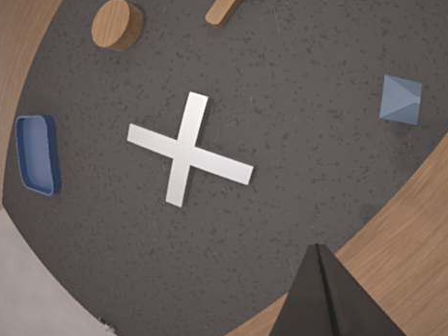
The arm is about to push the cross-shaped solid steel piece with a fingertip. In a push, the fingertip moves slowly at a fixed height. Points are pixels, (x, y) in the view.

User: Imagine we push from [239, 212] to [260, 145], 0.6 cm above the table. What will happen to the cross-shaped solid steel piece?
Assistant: It slides, and turns counterclockwise by about 30° (seen from above).
